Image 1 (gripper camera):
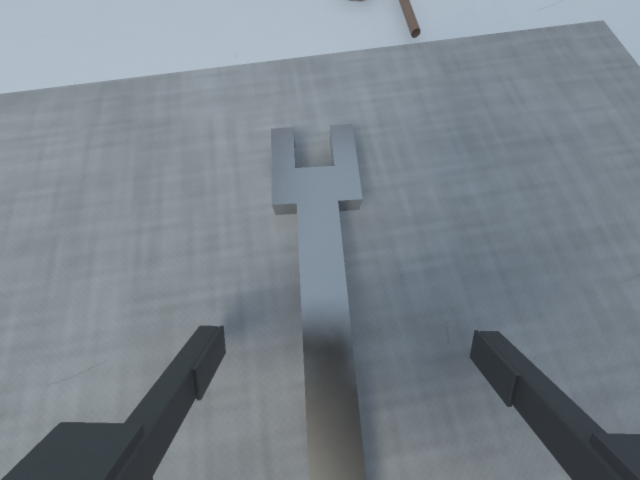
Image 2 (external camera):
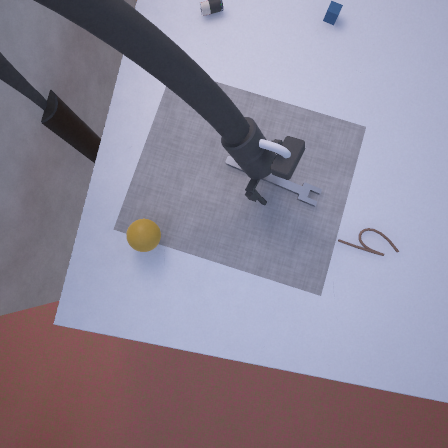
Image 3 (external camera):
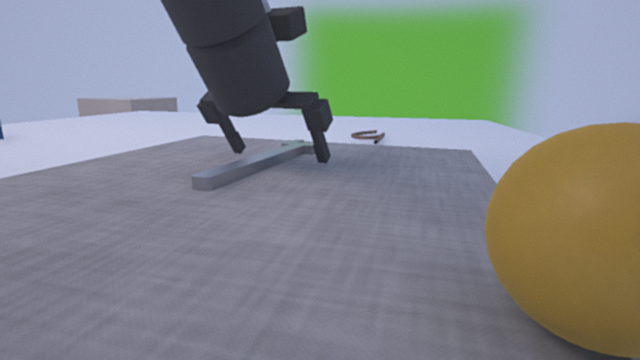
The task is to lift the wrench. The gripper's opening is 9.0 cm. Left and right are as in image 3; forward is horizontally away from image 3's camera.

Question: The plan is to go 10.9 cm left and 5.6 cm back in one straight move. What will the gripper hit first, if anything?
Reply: The wrench
